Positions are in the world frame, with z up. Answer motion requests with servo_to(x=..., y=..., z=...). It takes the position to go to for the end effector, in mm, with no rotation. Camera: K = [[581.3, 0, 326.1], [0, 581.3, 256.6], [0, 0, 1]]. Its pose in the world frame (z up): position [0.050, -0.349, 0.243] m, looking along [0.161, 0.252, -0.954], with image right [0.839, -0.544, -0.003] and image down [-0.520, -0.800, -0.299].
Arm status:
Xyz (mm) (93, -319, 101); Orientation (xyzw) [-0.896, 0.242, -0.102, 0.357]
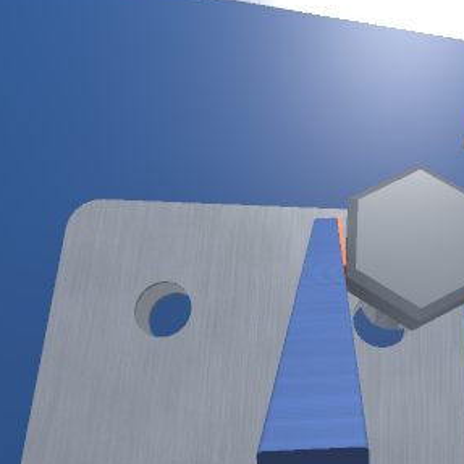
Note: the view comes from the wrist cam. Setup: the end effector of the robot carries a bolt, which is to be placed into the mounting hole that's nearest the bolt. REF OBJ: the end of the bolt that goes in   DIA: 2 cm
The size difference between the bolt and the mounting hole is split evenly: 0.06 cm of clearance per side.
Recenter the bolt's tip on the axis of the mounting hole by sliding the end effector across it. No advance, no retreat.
servo_to(x=94, y=-318, z=101)
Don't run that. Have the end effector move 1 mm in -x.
servo_to(x=92, y=-319, z=101)
